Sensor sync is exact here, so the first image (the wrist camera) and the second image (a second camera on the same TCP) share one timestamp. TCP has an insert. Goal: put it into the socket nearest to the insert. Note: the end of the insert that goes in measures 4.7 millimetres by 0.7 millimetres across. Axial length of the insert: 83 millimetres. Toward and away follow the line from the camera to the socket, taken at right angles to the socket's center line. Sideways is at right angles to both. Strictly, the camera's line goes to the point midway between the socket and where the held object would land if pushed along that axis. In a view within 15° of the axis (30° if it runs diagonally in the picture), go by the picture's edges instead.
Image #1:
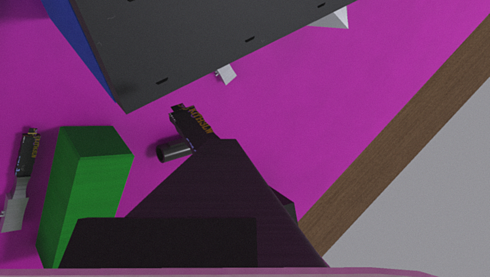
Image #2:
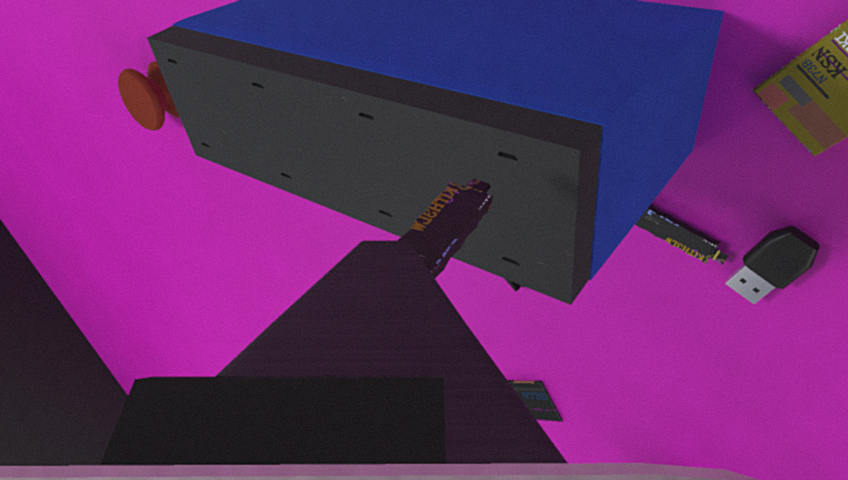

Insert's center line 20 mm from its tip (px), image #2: (434, 238)
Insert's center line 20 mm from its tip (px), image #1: (200, 138)
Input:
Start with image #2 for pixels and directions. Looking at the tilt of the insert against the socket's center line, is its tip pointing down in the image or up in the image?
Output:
Up
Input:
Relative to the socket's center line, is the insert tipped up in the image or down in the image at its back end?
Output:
Down
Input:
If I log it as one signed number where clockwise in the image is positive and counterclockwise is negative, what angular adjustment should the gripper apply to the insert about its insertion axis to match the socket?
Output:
-6°
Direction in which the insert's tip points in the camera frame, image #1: [-0.50, -0.58, 0.64]
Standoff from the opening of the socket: 14 mm
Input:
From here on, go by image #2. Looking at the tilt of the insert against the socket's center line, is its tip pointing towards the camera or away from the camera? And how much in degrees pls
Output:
Away, 5°
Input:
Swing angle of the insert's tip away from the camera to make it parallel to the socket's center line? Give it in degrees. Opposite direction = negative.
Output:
-5
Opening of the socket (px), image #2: (507, 155)
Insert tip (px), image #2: (481, 182)
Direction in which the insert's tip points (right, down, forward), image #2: [0.50, -0.58, 0.64]
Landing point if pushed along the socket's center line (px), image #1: (159, 89)
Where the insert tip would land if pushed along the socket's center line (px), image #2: (515, 148)
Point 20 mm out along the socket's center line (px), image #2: (457, 204)
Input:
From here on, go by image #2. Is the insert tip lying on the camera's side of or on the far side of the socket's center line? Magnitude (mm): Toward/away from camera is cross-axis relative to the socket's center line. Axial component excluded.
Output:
Camera's side, 3 mm
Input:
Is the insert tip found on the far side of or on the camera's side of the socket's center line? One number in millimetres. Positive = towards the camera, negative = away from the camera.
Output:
+3
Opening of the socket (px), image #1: (162, 81)
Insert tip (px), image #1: (176, 105)
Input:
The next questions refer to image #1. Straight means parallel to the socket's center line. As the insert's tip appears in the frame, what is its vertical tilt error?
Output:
Tip tilted up
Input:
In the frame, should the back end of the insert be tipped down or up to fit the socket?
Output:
up
